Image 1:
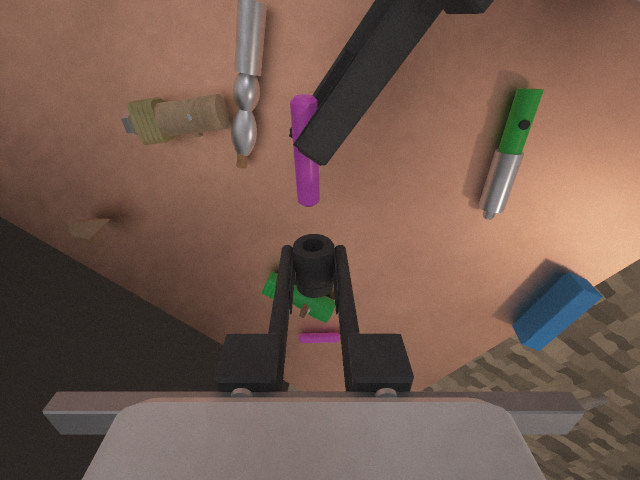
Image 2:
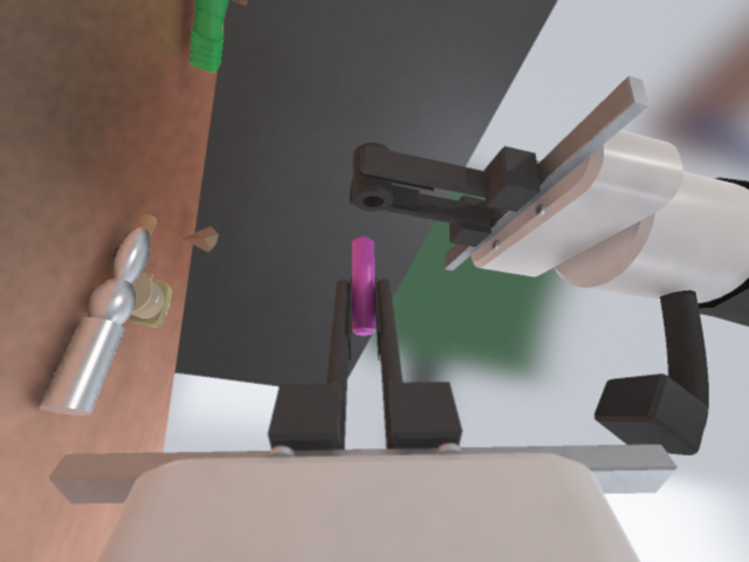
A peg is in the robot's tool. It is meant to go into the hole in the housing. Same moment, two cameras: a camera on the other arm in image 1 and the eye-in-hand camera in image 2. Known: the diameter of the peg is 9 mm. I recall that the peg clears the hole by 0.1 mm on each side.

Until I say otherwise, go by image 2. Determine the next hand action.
Move the peg 4 mm right. Then slide it straight in.
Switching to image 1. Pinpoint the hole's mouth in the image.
(313, 244)
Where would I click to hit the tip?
(308, 203)
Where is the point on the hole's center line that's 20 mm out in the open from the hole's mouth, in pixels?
(311, 203)
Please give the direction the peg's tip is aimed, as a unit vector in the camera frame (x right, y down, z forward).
[0.04, 0.79, 0.61]
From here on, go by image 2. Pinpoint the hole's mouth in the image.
(373, 201)
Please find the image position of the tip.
(362, 239)
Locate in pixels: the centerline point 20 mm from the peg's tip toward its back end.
(363, 286)
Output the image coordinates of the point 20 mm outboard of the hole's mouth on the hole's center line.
(373, 245)
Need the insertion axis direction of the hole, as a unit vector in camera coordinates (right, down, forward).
[-0.01, -0.96, 0.29]
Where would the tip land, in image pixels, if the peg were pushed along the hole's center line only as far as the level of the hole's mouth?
(362, 201)
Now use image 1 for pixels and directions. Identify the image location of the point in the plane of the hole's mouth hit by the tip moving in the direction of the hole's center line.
(310, 238)
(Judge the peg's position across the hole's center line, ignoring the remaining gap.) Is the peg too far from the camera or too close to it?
Too far from the camera, by 4 mm.
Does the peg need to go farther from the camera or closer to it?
Closer to the camera, by 4 mm.
